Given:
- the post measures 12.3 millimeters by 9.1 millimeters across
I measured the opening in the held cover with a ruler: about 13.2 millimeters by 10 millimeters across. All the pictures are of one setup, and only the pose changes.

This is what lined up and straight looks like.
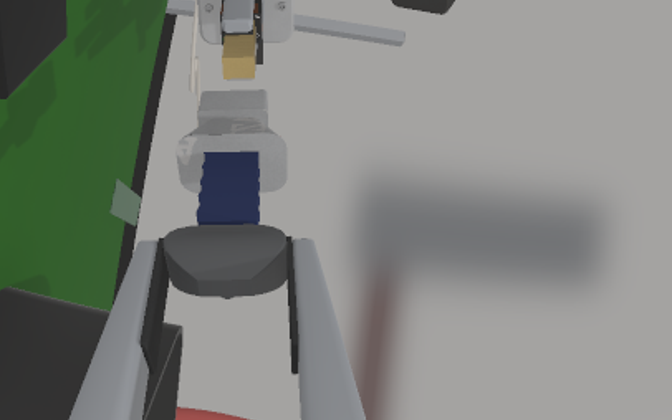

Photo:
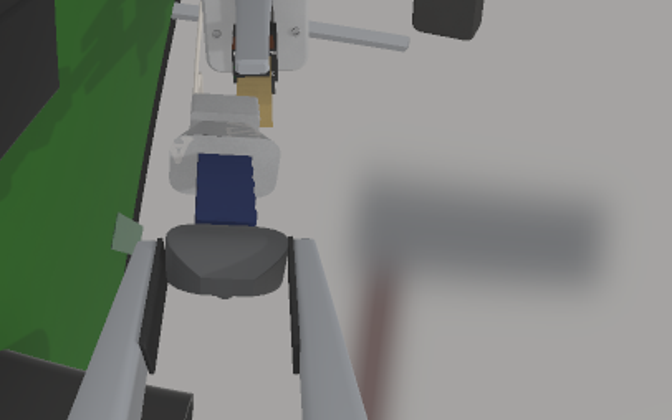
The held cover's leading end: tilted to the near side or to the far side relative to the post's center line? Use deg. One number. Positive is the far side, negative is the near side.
+2

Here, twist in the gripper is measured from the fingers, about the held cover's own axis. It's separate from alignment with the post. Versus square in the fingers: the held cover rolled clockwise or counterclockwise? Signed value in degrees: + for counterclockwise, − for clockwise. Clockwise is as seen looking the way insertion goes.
-8

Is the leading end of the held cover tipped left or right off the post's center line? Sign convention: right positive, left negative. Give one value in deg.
-3

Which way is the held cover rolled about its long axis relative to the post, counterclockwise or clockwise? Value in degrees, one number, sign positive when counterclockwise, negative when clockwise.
-8

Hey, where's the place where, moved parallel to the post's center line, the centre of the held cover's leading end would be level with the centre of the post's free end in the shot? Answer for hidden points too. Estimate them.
[223, 113]

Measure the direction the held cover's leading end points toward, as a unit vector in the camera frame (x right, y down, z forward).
[-0.08, -0.49, 0.87]

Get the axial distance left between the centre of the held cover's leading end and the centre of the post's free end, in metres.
0.0034

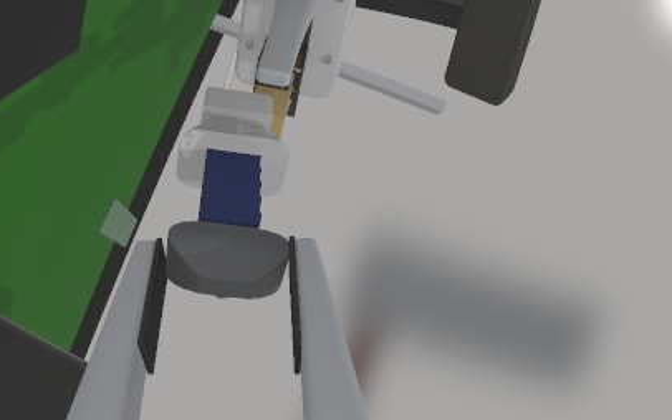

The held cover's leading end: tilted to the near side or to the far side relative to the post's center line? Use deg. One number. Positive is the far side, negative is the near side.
-1

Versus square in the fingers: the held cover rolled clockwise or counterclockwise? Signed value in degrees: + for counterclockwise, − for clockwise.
-11

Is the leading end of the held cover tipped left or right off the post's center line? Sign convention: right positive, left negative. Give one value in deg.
-10

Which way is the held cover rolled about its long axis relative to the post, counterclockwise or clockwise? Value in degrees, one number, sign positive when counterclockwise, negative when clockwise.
-2

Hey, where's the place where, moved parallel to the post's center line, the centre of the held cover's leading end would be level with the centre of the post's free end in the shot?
[236, 110]

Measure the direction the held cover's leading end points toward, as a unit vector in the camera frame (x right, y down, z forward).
[-0.01, -0.52, 0.86]

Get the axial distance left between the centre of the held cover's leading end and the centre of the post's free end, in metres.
0.0022

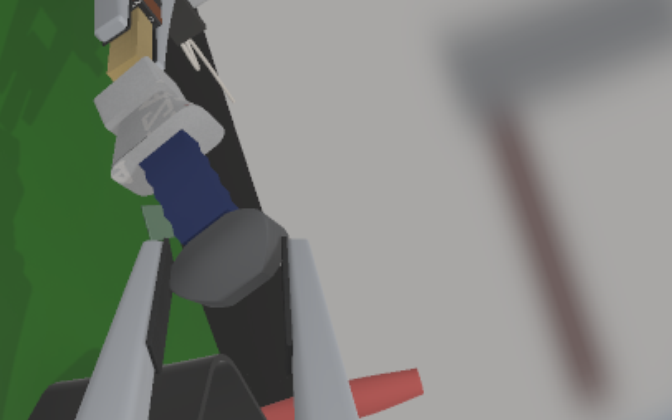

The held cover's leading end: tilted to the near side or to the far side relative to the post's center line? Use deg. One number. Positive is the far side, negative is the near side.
-6

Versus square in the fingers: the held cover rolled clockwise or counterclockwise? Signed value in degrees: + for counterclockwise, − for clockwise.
+25

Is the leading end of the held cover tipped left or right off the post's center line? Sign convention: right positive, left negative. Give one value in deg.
-20

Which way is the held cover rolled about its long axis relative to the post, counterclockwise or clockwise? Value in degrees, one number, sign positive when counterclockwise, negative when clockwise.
+1

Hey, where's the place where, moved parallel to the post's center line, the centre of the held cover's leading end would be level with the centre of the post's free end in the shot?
[136, 69]

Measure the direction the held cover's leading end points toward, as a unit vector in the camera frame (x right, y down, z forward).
[-0.49, -0.63, 0.61]

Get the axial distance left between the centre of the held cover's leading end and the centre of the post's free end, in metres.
0.0129

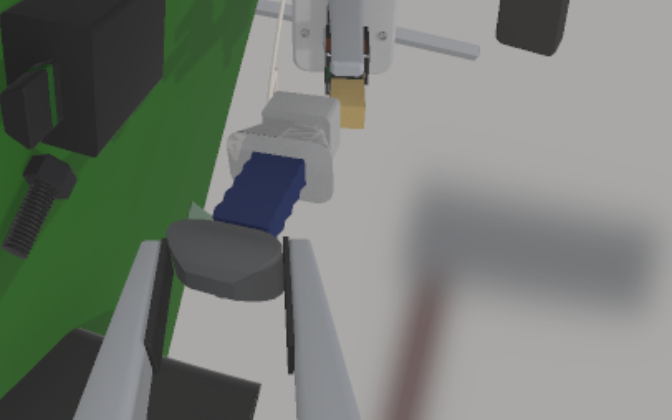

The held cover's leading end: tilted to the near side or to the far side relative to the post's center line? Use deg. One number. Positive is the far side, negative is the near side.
0

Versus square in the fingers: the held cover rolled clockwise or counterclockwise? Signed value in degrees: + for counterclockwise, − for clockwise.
+3

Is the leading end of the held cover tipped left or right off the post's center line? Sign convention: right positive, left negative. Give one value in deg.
+14

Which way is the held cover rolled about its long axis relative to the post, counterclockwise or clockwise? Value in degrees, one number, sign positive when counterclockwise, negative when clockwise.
+3

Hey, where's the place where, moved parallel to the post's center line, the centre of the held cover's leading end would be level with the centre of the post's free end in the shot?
[310, 99]

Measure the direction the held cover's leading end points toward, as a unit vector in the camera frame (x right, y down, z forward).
[0.35, -0.49, 0.79]

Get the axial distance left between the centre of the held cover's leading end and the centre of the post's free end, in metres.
0.0116

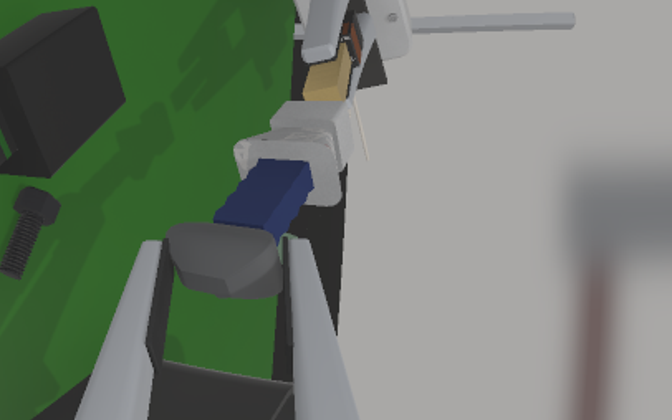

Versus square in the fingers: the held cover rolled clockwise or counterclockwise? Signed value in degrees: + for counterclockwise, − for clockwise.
+12

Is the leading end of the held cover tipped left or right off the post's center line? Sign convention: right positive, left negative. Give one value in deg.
+13

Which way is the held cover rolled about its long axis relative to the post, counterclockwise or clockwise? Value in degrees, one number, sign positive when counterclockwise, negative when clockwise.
-6

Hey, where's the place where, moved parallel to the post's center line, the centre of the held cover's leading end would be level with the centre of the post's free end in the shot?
[324, 105]

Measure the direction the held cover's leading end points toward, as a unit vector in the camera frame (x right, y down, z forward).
[0.42, -0.46, 0.78]

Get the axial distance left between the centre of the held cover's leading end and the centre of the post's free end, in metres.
0.0133

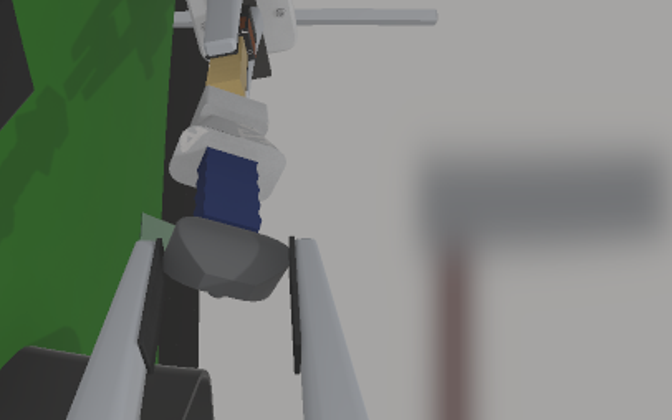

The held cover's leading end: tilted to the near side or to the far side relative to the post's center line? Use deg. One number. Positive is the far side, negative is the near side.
+1

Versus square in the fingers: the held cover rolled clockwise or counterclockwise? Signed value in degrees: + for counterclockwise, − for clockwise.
-24

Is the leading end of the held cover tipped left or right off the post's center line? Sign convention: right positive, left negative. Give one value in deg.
-2

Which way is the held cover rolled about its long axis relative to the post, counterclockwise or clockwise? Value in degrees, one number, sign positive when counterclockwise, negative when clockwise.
-34

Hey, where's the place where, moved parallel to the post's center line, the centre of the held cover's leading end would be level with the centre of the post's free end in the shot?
[229, 95]

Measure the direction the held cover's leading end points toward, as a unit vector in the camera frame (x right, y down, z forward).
[-0.05, -0.50, 0.86]

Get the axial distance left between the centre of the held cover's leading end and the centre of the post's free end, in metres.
0.0139

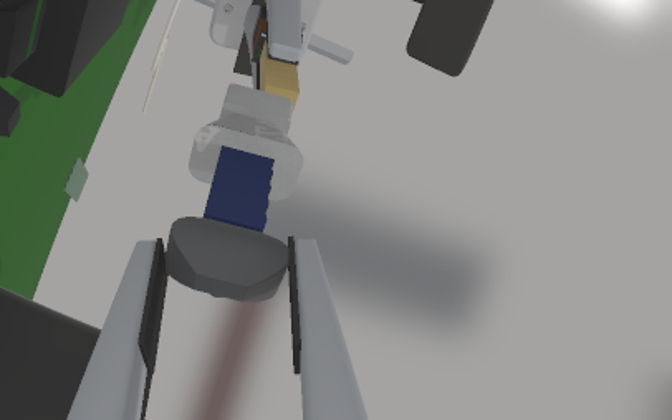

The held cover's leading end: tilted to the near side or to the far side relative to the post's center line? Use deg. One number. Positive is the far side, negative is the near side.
+1

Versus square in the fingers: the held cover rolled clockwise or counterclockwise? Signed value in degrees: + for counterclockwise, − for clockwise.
-16

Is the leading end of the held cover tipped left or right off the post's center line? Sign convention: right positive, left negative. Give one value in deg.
+5

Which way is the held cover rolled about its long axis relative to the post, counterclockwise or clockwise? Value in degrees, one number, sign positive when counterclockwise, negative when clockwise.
0

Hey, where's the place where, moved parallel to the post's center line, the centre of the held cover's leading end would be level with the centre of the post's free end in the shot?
[255, 90]

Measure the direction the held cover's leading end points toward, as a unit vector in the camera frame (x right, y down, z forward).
[0.09, -0.52, 0.85]

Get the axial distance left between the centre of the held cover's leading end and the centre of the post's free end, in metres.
0.0147
